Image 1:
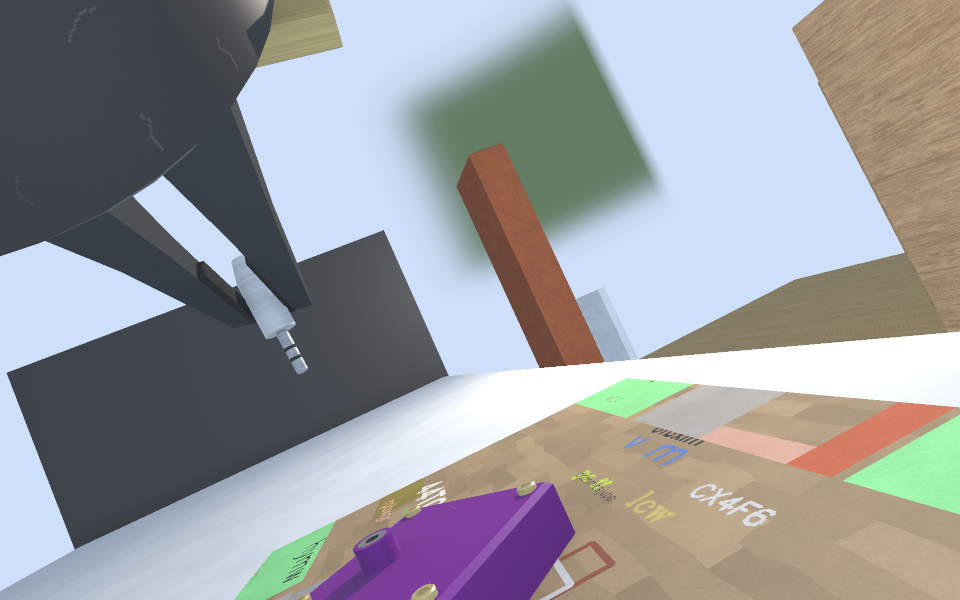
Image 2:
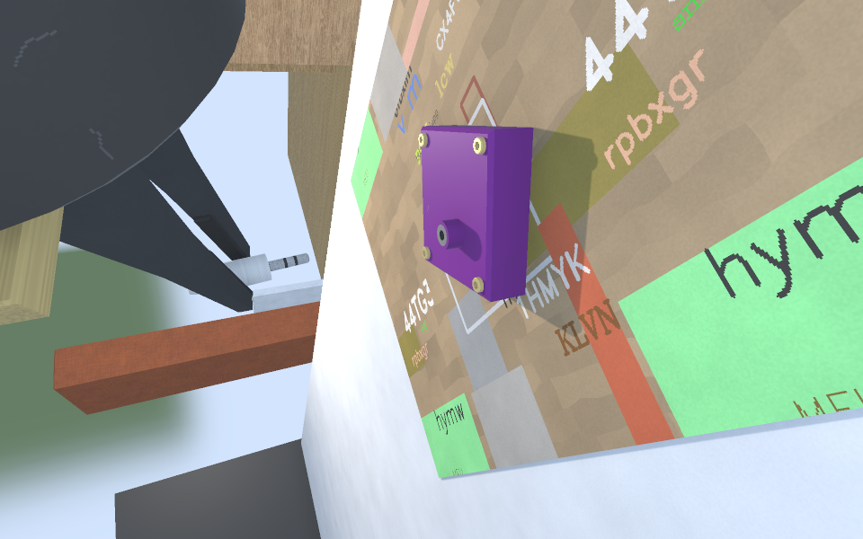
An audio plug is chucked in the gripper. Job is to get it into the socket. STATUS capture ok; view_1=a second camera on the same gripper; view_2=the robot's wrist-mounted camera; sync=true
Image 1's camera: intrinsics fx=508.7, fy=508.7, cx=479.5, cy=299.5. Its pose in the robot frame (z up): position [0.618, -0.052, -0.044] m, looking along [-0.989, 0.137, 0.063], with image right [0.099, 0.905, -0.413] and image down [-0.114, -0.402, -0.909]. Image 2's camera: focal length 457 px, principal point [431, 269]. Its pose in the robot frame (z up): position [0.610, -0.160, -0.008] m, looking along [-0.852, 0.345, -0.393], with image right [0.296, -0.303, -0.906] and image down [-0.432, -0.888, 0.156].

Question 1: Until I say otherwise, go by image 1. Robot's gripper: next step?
Tilt the audio plug's tail end 5° right, pivoting on its tip. Shift the audio plug 0.6 mm left and 2.6 mm towards the camera. Then push it straight in.
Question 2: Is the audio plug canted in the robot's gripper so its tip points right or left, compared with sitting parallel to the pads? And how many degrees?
12° right
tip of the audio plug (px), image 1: [303, 372]
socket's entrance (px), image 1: [372, 538]
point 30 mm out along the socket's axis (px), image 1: [330, 441]
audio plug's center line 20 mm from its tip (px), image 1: [271, 313]
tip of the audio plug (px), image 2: [308, 257]
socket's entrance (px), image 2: [441, 235]
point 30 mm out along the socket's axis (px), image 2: [368, 245]
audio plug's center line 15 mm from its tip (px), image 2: [264, 267]
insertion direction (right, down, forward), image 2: [0.91, -0.16, 0.39]
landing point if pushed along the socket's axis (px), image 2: [439, 238]
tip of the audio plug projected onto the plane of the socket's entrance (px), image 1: [373, 535]
